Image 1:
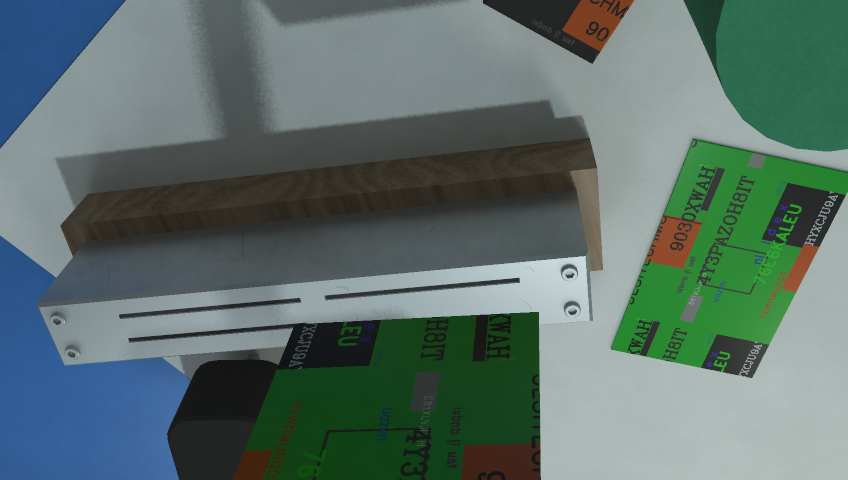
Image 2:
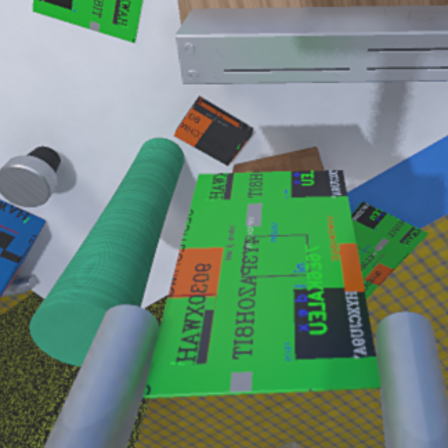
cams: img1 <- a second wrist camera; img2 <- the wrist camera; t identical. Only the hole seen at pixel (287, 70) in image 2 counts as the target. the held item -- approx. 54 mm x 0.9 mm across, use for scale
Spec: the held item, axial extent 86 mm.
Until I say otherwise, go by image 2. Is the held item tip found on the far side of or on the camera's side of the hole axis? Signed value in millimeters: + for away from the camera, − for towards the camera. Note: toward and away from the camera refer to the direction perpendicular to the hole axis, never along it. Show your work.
Image 2: tip at (271, 172), hole at (287, 70)
Image 1: tip at (414, 319), hole at (420, 289)
Let g be the gap along the axis, d the offset away from image 2's camera, and s the offset to the right in image 2
s ≈ -2.1 mm
In image 2 it looks 38.5 mm out along the axis: 0.41 g + 0.91 d + 0.01 s = 38.5
In image 1 it looks 6.7 mm out along the axis: 0.56 g - 0.83 d + 0.1 s = 6.7
Solving: g = 45.0 mm, d = 22.0 mm
So: 22.0
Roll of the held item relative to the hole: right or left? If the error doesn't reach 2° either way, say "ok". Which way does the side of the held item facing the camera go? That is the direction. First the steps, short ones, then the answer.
Across its tip, its midline runs from (202, 174) to (339, 170)
Matched to the hole, that would run from (202, 175) to (339, 170)
So it's rolled about 1° right
So: ok
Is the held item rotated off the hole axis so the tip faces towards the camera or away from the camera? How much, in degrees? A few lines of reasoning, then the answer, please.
If it were straight, the held item would be seen about 36° from end-on
It's seen about 35° from end-on
Its back end leans 36 - 35 = 1° towards the camera, so its tip points away from the camera
So: 1° away
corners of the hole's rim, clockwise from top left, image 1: (328, 295), (514, 278), (515, 282), (329, 299)
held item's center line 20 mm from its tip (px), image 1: (402, 378)
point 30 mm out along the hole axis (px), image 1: (412, 356)
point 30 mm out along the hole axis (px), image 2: (284, 102)
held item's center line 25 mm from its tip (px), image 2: (269, 216)
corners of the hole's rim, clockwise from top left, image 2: (226, 69), (347, 68), (347, 70), (226, 72)
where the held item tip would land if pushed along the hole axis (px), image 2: (277, 114)
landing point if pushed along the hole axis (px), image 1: (427, 219)
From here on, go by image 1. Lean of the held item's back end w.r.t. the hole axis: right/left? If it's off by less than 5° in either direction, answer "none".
none
